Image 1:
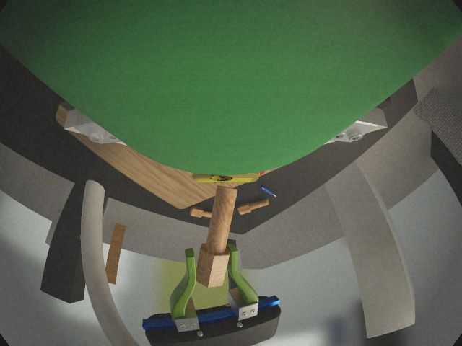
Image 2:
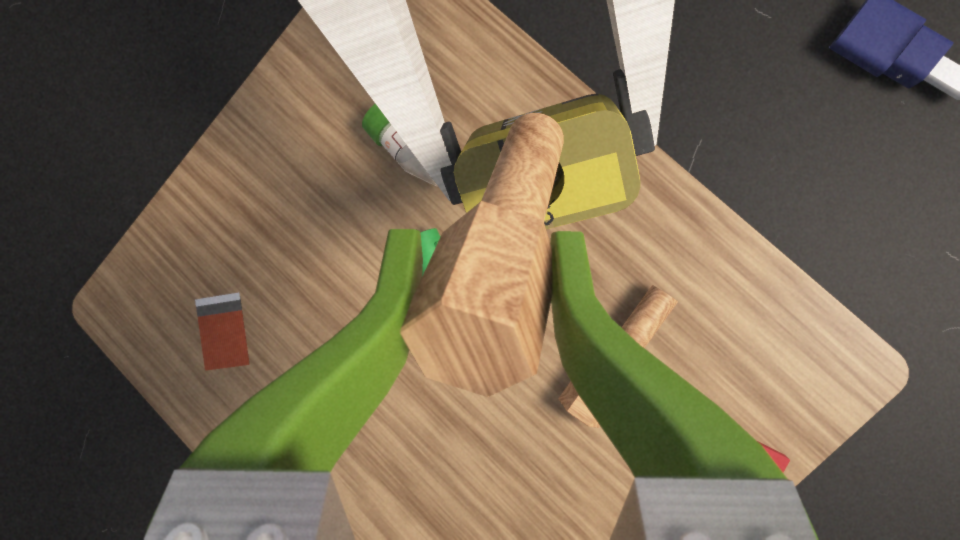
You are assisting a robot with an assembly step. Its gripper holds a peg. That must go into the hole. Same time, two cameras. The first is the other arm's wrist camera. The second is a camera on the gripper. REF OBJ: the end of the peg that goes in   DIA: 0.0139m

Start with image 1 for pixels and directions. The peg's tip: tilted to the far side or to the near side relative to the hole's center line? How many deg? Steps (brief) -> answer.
If it were straight, the peg would be seen about 79° from end-on
It's seen about 92° from end-on
Its back end leans 92 - 79 = 13° to the far side, so its tip points to the near side
Answer: 13 degrees to the near side

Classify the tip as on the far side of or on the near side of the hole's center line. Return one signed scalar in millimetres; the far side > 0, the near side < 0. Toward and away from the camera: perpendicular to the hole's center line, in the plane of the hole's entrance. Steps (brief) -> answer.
Image 1: tip at [227, 187], hole at [221, 178]
Image 2: tip at [535, 138], hole at [532, 180]
Let g be the gap along the axis, d the offset away from image 1's camera, and s the offset to the right in image 1
s ≈ 4.3 mm
In image 1 it looks 5.9 mm out along the axis: 0.97 g + 0.24 d = 5.9
In image 2 it looks -10.2 mm out along the axis: 0.29 g + 0.91 d - 0.3 s = -10.2
Solving: g = 9.2 mm, d = -12.7 mm
Answer: -12.7

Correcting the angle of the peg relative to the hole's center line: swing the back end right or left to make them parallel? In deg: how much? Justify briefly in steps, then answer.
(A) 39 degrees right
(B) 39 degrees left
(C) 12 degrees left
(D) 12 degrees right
Tip at [227, 187]
50 mm back along its center line: [213, 256]
If it were straight, that would be at [228, 263]
The difference has a component of 15.1 px left
At about 1.49 px/mm, that's 15.1 / 1.49 = 10.1 mm
Its back end leans asin(10.1 / 50) = 12° that way, so its tip points right
Answer: D
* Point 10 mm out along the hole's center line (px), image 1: [221, 191]
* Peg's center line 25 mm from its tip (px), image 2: [517, 194]
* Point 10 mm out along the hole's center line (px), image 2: [531, 191]
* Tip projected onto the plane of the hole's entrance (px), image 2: [536, 131]
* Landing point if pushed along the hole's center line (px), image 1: [227, 174]
